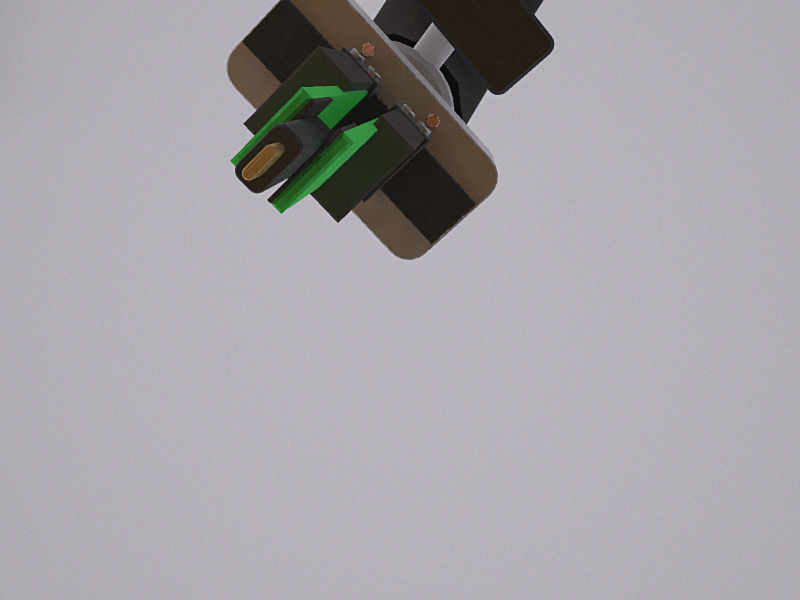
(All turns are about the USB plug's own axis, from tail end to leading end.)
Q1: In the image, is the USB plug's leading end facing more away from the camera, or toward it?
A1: toward
